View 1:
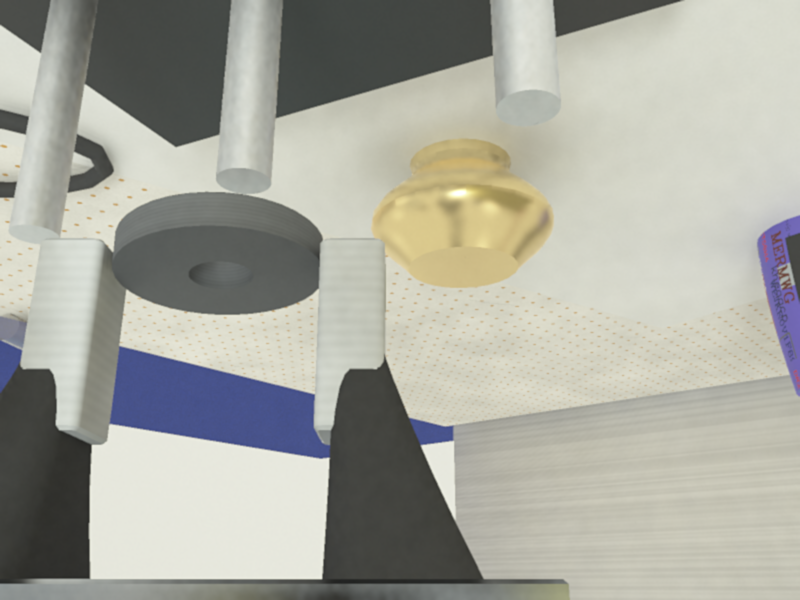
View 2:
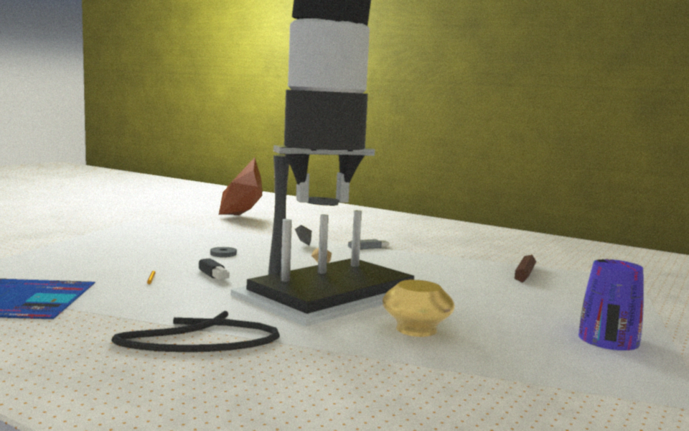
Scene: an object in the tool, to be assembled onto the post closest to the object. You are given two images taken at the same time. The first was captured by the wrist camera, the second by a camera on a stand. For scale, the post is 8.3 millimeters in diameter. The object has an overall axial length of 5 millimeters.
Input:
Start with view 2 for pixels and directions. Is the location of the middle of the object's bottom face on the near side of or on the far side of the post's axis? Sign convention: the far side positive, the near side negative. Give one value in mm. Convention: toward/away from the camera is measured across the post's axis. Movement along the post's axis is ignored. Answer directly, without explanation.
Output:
-1
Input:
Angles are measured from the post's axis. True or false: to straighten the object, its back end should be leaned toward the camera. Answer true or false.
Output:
true
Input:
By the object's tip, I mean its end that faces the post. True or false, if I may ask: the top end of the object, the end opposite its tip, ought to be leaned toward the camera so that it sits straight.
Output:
True
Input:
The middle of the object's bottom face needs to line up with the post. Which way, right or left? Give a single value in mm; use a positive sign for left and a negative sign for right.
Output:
-2
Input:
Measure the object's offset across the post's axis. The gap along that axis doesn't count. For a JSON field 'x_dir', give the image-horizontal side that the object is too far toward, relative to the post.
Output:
left
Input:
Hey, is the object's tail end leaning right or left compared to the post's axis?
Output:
right
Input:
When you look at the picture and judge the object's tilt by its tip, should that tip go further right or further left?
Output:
The tip should go further right.
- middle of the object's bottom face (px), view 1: [222, 243]
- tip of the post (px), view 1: [243, 181]
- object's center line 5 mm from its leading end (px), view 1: [221, 274]
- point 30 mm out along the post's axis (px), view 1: [229, 372]
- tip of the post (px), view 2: [324, 214]
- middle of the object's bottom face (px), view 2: [322, 204]
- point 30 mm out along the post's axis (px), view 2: [325, 183]
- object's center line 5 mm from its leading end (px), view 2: [322, 198]
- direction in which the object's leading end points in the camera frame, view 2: [-0.08, 0.99, 0.11]
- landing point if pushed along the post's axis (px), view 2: [321, 215]
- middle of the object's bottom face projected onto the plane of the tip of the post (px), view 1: [227, 181]
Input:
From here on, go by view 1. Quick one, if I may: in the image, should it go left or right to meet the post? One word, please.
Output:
right
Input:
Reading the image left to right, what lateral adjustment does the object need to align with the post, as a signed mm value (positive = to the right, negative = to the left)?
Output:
+2 mm
